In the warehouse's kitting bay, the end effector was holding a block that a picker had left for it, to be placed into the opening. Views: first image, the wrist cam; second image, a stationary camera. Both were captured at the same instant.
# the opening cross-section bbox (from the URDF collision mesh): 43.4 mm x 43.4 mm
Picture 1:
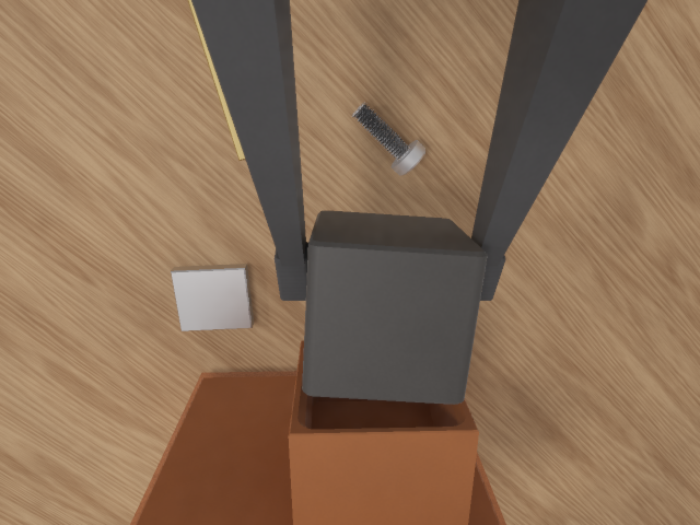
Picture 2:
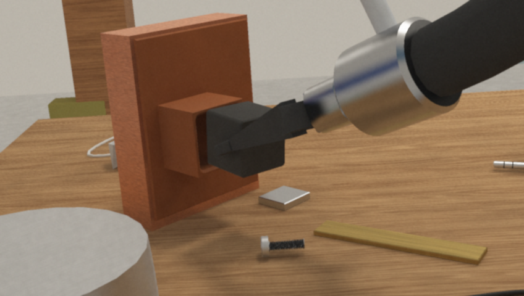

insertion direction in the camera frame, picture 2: [-0.70, -0.16, 0.69]
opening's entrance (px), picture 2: [220, 137]
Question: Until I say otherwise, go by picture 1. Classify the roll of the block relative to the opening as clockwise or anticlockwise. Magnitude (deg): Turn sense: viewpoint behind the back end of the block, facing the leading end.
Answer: 1.7 degrees clockwise
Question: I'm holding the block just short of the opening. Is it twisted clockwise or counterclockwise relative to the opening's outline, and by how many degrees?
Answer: Clockwise, 1.7 degrees.
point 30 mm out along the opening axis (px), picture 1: [378, 291]
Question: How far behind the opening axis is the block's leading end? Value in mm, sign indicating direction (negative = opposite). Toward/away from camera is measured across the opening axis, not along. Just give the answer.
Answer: -5.8
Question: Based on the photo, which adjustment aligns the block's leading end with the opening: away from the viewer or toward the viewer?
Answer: away
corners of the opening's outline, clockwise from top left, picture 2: [196, 116], [239, 104], [243, 156], [201, 171]
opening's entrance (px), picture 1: [376, 378]
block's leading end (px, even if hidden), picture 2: [228, 132]
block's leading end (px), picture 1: [378, 362]
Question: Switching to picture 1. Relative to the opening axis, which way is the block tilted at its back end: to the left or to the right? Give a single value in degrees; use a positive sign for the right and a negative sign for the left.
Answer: +3.6
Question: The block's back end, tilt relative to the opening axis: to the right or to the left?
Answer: right
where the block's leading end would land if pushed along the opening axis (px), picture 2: [220, 130]
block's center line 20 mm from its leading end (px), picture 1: [384, 299]
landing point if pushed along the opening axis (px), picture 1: [377, 389]
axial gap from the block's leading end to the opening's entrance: 9.6 mm
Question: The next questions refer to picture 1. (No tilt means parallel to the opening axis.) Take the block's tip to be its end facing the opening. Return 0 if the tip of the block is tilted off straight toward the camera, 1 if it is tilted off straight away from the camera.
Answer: 0
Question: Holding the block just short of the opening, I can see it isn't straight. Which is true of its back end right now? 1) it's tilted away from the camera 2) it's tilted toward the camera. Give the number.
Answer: 1
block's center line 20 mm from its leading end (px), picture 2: [245, 137]
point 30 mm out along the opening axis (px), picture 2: [247, 143]
